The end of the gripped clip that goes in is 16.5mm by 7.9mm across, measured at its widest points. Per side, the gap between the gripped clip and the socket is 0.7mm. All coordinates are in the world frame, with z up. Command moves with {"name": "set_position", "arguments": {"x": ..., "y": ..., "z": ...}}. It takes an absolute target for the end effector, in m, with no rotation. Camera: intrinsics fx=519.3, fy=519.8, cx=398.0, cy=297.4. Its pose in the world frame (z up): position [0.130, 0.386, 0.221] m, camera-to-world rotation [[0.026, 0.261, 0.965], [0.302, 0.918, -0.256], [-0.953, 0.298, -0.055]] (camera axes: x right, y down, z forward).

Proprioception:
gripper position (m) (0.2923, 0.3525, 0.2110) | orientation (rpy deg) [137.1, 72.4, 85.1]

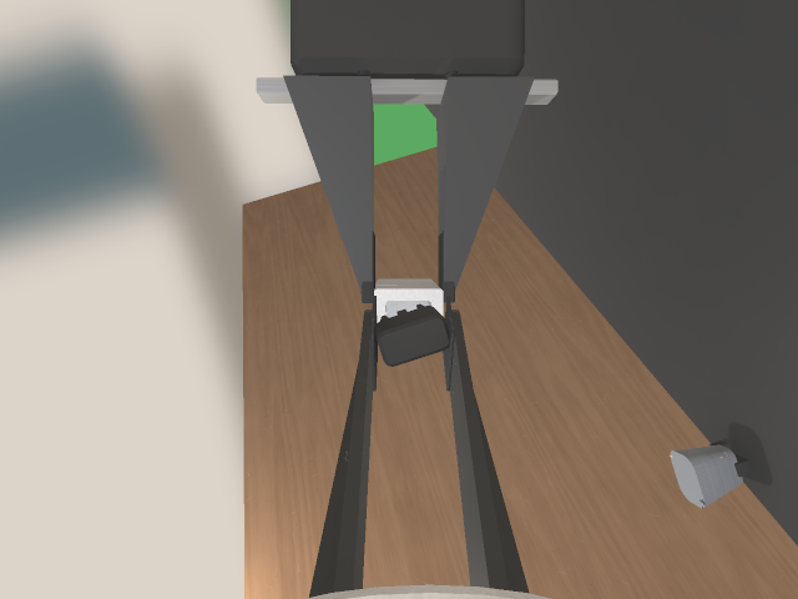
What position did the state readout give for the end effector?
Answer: (0.2923, 0.3525, 0.2110)
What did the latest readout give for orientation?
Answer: [137.1, 72.4, 85.1]
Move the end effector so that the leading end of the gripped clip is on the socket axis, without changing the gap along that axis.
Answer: {"name": "set_position", "arguments": {"x": 0.2922, "y": 0.3527, "z": 0.2088}}
